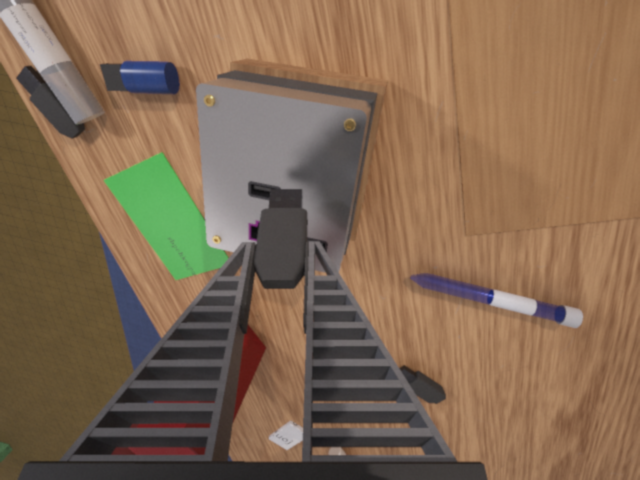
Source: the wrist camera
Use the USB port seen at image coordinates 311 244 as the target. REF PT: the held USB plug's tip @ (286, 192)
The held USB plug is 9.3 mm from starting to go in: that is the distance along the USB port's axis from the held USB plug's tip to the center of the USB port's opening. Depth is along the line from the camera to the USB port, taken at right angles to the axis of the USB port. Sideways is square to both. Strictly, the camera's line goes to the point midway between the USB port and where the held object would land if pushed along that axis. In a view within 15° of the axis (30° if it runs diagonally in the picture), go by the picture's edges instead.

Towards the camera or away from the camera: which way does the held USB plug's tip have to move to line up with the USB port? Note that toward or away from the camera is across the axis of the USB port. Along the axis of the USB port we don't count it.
away
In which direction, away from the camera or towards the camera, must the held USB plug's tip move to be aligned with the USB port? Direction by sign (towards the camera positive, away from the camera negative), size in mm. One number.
-22.0
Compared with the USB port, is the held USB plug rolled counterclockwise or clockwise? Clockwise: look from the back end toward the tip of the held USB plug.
counterclockwise
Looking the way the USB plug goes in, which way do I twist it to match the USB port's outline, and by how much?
Clockwise, 5°
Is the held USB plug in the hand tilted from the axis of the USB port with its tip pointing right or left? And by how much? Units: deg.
19° left
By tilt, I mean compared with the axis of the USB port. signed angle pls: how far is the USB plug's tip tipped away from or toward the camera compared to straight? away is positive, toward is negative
-13°
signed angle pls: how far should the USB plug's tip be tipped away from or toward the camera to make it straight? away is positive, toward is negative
+13°
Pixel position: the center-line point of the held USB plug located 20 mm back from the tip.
(283, 232)
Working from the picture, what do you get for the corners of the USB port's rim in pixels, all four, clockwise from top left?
(298, 237), (325, 243), (324, 252), (297, 246)
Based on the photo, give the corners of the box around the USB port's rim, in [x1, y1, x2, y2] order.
[297, 237, 325, 252]
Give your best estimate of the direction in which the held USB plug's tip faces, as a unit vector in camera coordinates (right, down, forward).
[0.00, -0.77, 0.63]
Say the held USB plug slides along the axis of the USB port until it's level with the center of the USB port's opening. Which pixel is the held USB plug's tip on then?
(293, 183)
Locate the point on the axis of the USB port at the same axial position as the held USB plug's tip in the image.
(306, 256)
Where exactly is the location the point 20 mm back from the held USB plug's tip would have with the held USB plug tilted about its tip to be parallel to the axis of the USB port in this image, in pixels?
(269, 216)
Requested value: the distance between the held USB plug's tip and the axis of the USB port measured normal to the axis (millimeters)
29.2
